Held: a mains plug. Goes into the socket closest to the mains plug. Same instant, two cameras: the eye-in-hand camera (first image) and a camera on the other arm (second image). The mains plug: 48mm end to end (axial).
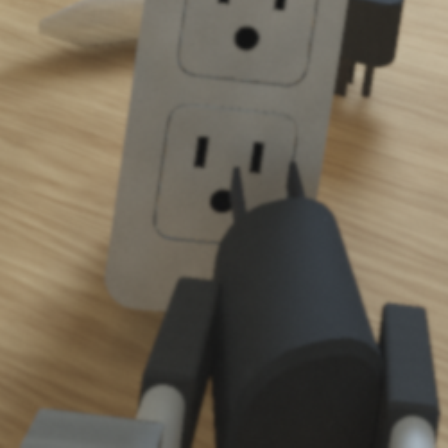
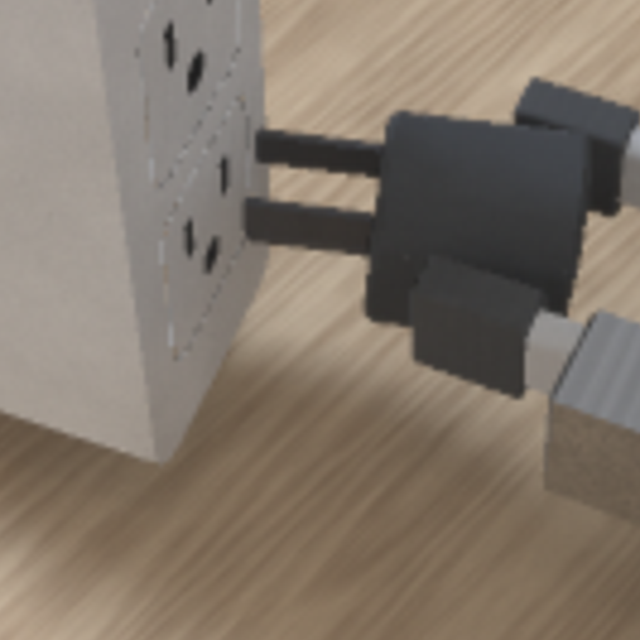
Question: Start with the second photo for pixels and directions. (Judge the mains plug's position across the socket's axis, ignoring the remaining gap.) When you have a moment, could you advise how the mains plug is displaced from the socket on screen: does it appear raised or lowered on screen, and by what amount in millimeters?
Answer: Raised, 6 mm
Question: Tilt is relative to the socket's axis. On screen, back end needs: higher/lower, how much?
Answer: Lower, 9°
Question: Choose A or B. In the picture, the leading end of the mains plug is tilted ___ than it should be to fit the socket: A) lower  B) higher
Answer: A
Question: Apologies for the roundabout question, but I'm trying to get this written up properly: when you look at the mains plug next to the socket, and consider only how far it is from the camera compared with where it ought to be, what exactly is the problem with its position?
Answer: It's too far from the camera
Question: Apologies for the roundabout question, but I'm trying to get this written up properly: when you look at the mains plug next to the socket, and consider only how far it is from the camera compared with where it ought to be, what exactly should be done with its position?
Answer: Move it closer to the camera
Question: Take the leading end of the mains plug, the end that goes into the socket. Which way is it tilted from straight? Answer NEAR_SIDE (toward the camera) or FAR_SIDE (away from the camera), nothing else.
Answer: NEAR_SIDE
